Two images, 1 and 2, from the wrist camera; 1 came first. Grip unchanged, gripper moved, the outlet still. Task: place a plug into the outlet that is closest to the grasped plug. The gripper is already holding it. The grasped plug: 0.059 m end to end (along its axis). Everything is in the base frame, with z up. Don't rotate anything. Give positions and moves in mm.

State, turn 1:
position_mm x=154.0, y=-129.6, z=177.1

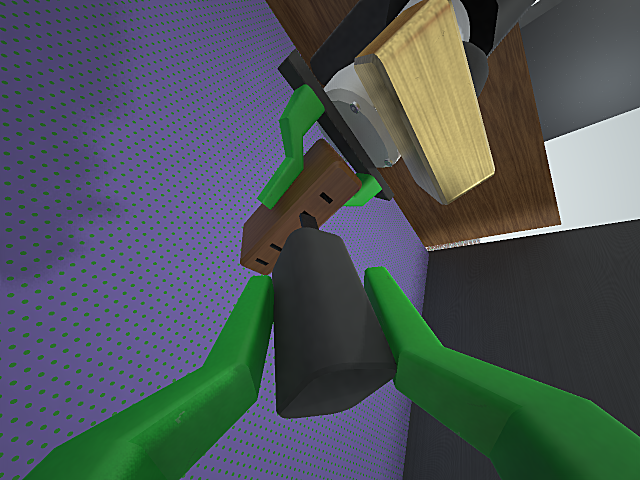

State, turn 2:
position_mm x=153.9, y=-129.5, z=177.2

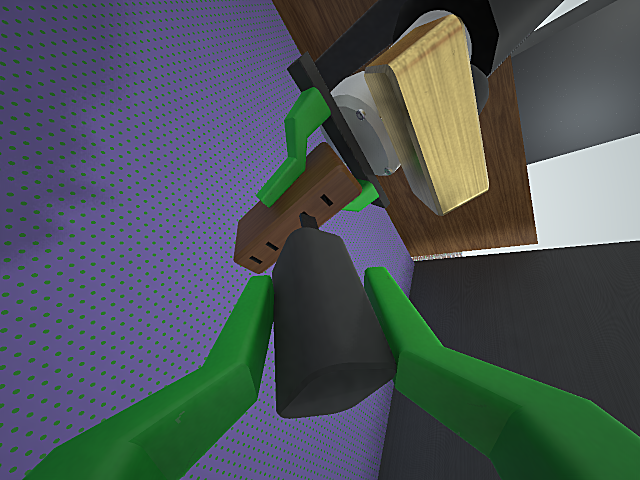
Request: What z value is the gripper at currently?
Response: 177.2
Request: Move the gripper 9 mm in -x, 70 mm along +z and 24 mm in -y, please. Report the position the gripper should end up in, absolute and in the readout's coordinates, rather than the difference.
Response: x=144.9, y=-153.5, z=247.2
